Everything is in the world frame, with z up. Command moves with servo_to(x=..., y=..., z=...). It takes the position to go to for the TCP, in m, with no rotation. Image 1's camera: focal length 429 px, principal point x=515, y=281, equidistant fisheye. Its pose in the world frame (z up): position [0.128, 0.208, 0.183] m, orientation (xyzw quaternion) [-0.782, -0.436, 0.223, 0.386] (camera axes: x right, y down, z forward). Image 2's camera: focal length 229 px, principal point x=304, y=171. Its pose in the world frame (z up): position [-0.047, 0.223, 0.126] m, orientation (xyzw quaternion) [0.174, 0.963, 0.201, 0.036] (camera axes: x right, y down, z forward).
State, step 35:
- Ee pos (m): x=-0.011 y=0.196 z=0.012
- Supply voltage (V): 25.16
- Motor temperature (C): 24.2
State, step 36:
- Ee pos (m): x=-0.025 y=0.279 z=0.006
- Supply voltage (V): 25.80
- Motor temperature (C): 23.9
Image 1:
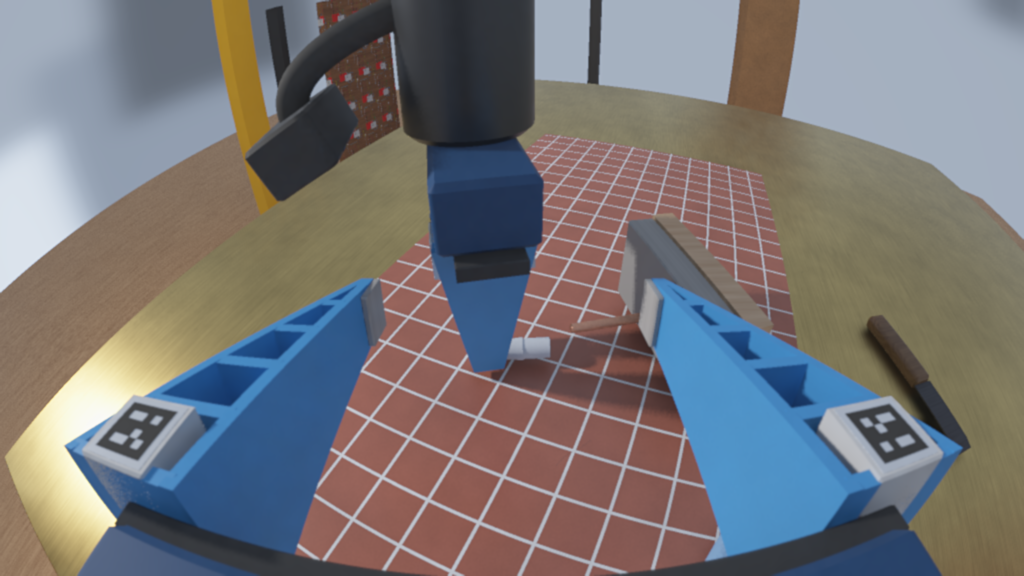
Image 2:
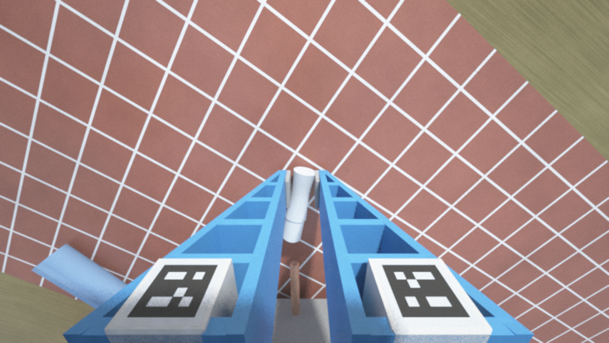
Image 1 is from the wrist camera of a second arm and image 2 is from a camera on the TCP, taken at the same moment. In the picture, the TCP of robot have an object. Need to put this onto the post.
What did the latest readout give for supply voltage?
25.80 V
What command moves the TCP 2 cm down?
servo_to(x=-0.025, y=0.279, z=-0.014)
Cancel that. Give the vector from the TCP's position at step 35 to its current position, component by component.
x=-0.014 y=0.083 z=-0.006
